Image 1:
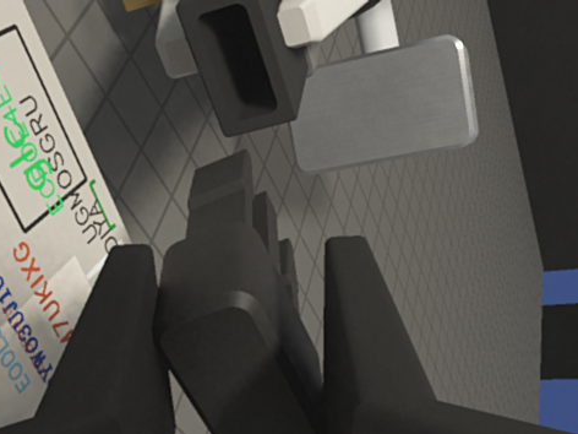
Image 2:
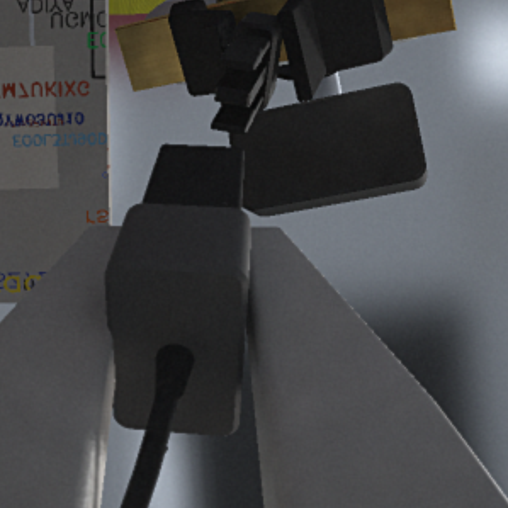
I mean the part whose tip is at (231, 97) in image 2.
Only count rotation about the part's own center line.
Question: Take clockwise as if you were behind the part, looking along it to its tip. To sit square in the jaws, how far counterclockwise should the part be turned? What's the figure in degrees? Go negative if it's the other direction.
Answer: -21

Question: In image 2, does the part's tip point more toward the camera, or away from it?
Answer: Toward
